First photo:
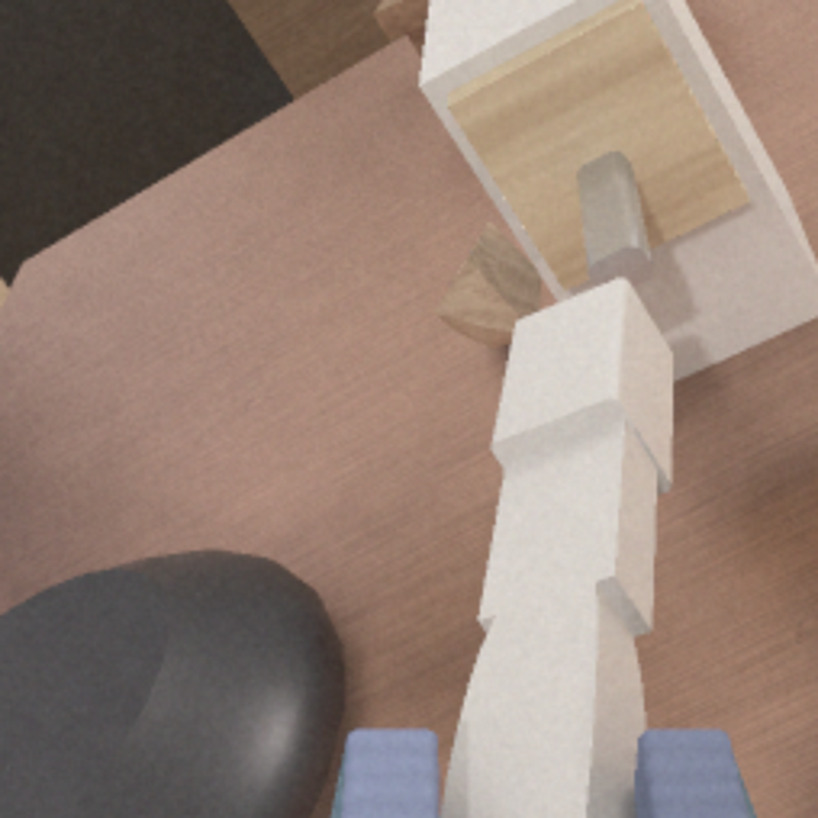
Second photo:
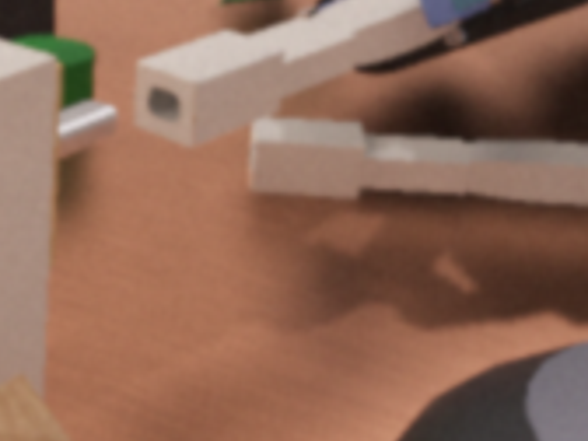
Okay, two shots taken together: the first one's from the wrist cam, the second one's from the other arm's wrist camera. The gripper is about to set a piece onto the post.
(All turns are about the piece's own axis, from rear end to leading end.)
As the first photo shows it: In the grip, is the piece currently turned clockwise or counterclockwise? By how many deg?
31 degrees counterclockwise

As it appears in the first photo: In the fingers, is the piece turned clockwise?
No

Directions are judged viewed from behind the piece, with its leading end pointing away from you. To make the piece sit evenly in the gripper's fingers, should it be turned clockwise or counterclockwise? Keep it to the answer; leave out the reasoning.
Clockwise

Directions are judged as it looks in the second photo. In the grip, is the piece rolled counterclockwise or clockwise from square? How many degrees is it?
31 degrees clockwise

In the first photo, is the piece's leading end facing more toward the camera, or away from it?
Away
